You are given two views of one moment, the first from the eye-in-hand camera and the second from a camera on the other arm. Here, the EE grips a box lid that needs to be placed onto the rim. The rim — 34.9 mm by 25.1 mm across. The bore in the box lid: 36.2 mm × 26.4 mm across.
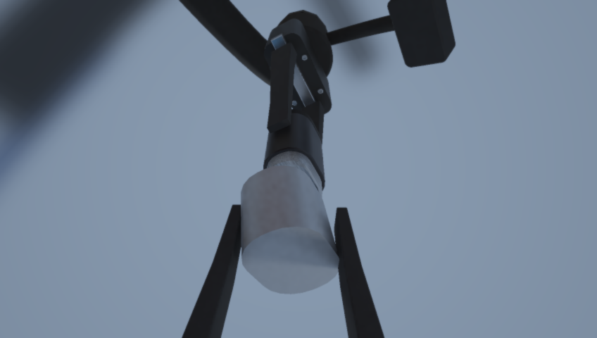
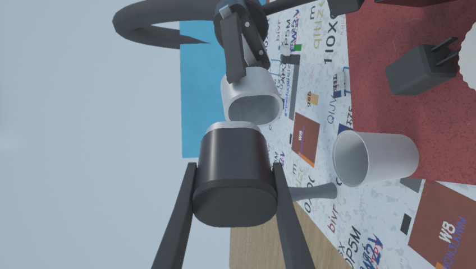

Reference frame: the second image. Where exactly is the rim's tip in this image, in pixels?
x=233, y=137
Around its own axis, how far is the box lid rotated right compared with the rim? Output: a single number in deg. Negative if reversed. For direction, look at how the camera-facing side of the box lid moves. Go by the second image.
-1
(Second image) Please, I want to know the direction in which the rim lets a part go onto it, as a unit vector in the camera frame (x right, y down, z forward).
[0.03, 0.60, -0.80]
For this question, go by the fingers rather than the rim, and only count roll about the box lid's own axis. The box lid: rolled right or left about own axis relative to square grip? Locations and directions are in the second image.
Right
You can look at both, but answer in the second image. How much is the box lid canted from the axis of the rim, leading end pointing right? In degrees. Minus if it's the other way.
6
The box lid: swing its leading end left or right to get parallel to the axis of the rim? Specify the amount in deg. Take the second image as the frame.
Left, 6°
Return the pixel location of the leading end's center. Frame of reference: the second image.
x=254, y=111
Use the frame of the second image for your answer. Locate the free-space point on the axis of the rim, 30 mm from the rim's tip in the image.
x=233, y=112
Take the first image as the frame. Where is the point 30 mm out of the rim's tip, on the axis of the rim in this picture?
x=293, y=229
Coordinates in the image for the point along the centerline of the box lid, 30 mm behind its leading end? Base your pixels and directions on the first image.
x=292, y=257
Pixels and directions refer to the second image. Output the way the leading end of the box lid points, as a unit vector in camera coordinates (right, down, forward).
[0.13, 0.68, -0.72]
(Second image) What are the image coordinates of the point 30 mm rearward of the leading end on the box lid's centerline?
x=247, y=87
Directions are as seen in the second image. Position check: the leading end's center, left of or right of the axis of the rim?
Right
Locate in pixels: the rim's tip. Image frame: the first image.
x=294, y=187
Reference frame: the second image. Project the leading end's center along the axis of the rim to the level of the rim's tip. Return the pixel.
x=257, y=134
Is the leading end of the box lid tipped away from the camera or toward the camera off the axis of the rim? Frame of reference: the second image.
Away
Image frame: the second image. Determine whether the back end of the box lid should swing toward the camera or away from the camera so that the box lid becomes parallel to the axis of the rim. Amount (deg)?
Away, 7°
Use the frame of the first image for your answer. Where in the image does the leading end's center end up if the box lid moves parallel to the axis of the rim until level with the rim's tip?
x=285, y=165
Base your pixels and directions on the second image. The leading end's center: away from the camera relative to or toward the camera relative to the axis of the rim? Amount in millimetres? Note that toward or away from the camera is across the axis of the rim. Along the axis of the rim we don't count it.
Toward, 1.4 mm
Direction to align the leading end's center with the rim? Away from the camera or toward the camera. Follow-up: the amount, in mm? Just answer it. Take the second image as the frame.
Away, 1.4 mm
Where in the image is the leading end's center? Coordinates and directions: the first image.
x=283, y=201
